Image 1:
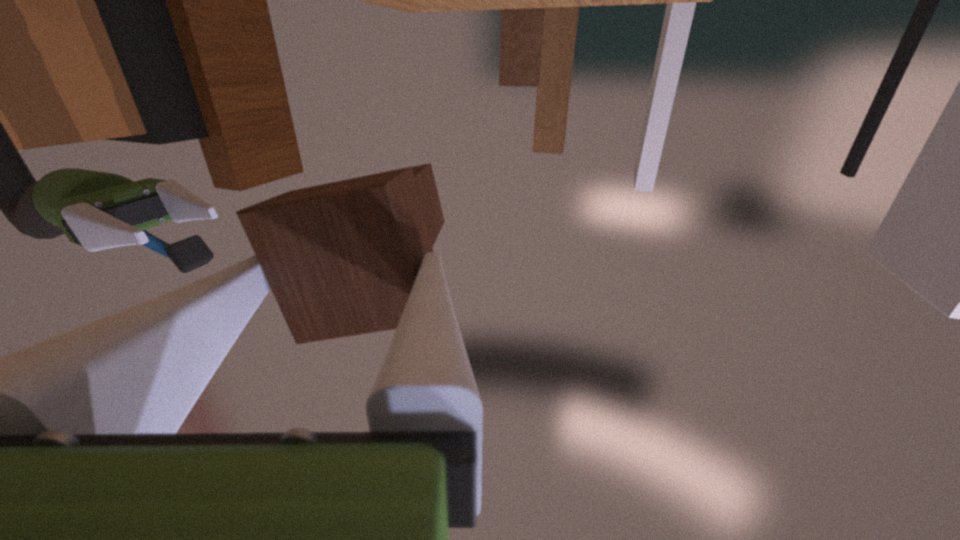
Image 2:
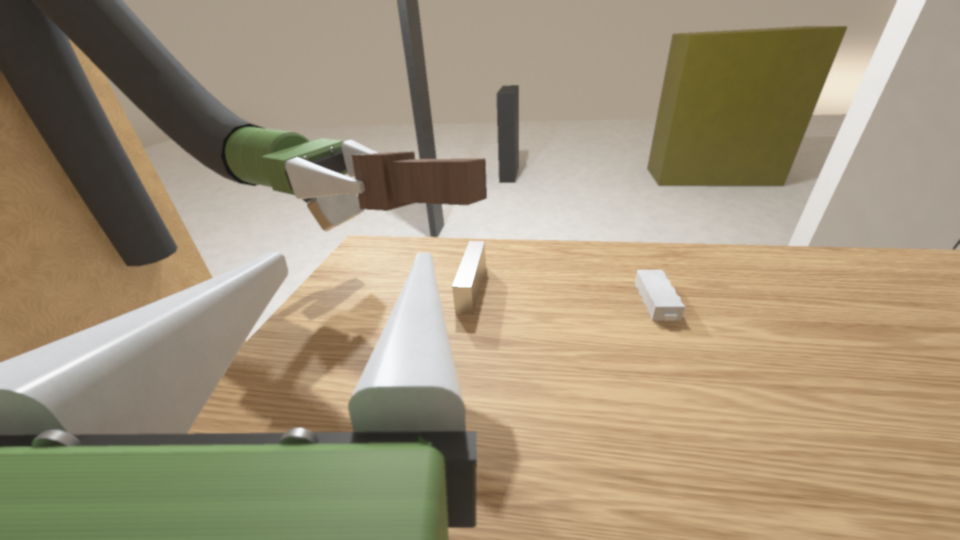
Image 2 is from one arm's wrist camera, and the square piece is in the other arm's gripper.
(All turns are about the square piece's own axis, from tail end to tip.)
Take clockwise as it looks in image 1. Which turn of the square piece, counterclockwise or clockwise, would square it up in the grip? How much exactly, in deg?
12° clockwise
